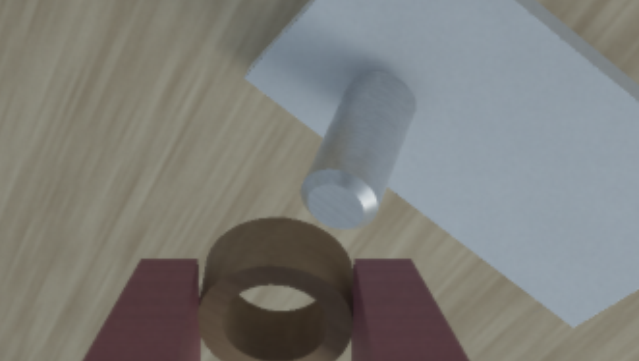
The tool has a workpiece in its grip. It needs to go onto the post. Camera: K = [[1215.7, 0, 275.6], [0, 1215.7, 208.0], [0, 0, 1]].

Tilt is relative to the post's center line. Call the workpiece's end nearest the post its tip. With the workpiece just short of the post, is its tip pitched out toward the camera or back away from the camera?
Back away from the camera
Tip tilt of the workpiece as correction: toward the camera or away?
As correction, the tip should be tilted 9° toward the camera.
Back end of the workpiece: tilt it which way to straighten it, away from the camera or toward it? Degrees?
Away from the camera, 9°
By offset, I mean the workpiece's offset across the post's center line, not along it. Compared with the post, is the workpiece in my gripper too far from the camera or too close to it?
It's too close to the camera.
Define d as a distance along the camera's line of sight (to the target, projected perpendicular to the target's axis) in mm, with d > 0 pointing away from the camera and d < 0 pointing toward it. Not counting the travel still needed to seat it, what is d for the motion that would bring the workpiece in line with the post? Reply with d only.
11.5
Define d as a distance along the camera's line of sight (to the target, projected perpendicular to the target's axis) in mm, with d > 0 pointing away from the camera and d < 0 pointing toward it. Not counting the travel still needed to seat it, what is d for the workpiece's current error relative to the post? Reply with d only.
-11.5
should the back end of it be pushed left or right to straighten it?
left
